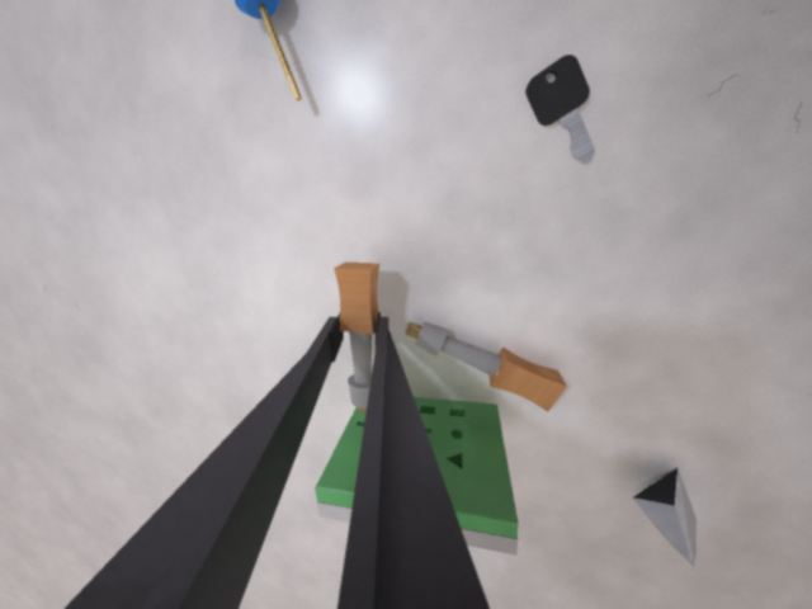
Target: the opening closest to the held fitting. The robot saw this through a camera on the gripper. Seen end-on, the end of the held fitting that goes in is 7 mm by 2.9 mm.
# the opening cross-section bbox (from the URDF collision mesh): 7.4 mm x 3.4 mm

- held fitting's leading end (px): [364, 411]
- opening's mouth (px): [363, 423]
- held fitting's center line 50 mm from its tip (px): [360, 332]
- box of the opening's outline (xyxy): [356, 420, 370, 426]
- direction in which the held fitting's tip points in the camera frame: [0.00, 0.95, 0.31]
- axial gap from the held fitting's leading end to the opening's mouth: 5.8 mm
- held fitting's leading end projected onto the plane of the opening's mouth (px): [365, 419]
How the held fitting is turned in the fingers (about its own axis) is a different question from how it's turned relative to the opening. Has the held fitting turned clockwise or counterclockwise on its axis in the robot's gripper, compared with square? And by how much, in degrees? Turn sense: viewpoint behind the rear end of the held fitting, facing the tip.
Can't tell exactly from this view: probably between 37 degrees clockwise and 3 degrees clockwise. A closer look or another angle would help.
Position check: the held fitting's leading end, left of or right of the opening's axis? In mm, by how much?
right, 1.2 mm
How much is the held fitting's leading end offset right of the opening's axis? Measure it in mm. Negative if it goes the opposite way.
1.2
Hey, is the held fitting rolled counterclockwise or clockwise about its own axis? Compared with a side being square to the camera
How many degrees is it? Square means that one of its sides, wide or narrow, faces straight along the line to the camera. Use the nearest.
Hard to tell from this view: probably between 49 degrees clockwise and 16 degrees clockwise. I'd look again from closer, or from another side.
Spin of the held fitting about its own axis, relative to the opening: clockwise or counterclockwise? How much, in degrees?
Can't tell exactly from this view: somewhere between 10 degrees clockwise and 24 degrees counterclockwise. I'd look again from closer, or from another side.
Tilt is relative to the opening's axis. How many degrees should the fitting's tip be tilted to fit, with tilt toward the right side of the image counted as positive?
4°
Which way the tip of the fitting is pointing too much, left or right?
It points too much to the left.
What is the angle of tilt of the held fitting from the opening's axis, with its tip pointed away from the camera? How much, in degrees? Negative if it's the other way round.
1
